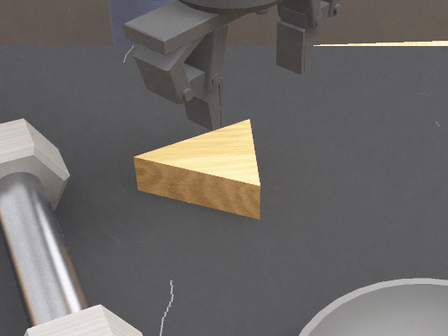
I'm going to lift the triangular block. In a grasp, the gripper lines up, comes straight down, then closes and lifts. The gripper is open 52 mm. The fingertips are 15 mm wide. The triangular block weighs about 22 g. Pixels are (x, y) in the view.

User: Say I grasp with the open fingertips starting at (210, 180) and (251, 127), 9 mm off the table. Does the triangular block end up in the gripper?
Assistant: No
